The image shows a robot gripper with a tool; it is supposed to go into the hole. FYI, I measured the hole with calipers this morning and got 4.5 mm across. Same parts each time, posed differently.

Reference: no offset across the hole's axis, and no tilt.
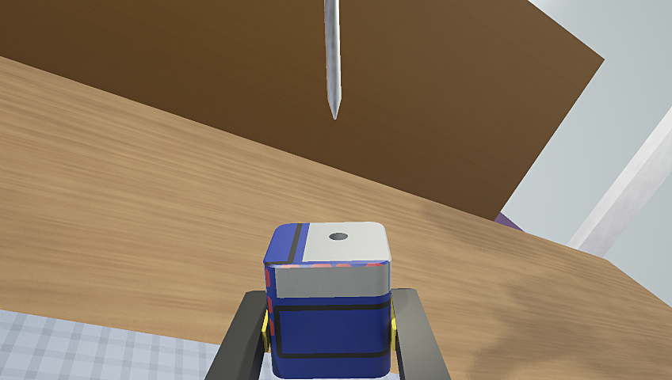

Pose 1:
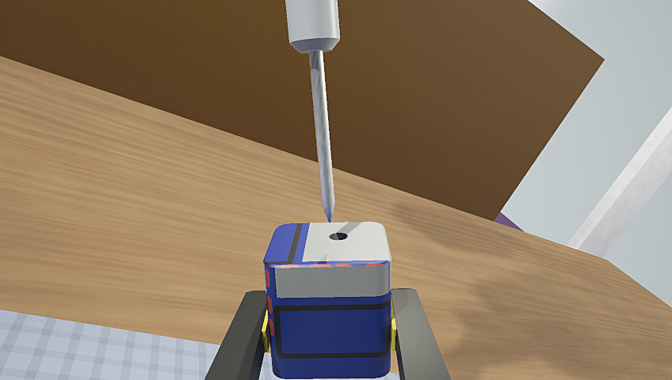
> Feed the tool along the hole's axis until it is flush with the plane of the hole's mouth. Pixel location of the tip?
[330, 240]

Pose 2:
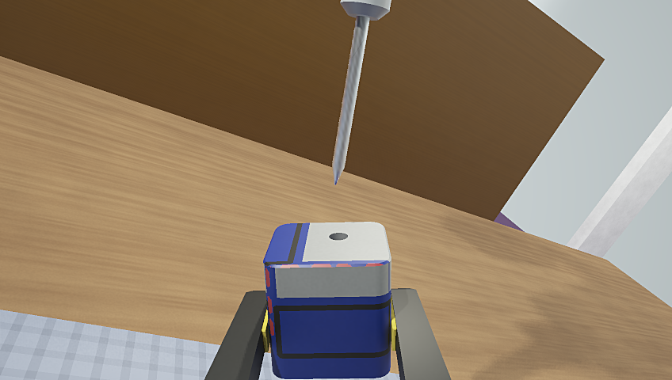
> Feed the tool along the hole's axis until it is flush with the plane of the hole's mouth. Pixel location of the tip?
[336, 231]

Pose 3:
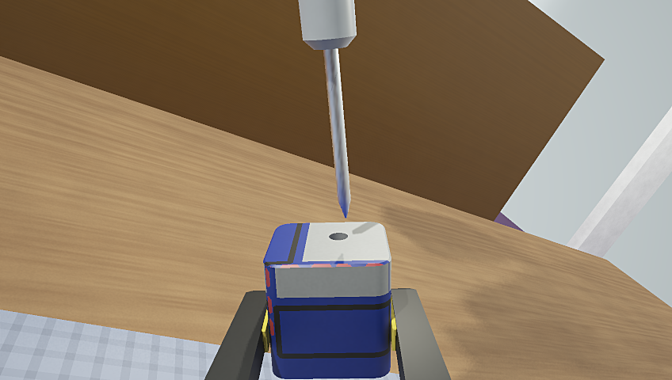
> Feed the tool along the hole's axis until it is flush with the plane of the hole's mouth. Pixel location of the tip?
[346, 237]

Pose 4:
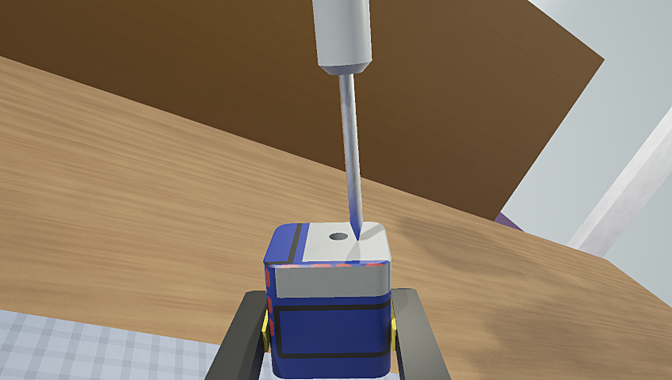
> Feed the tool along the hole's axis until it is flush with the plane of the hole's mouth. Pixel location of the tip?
[357, 240]

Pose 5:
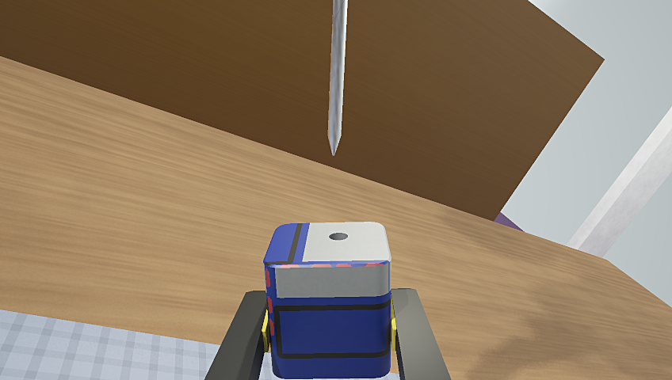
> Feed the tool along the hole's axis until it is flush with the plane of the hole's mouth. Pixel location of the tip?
[335, 234]

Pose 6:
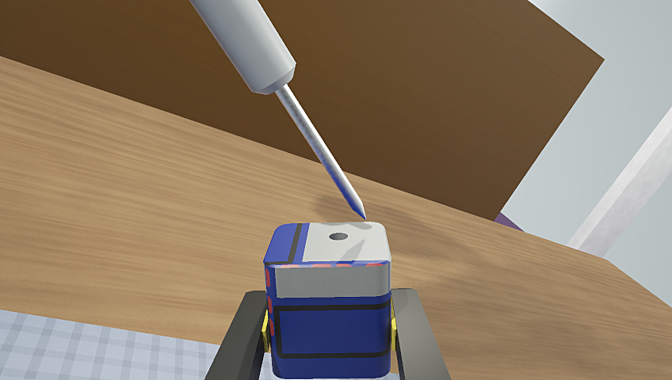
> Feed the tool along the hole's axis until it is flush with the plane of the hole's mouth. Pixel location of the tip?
[365, 230]

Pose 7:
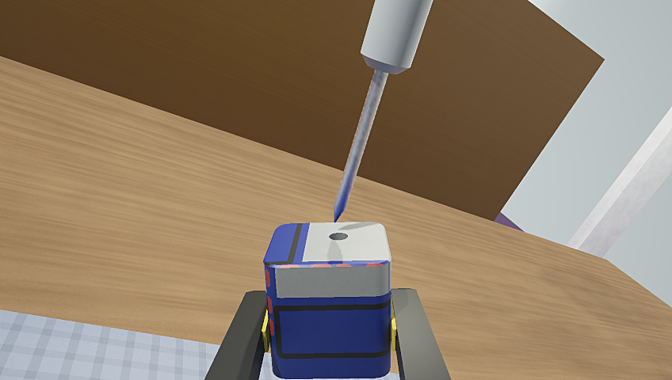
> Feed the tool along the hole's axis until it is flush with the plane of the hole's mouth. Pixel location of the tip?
[334, 231]
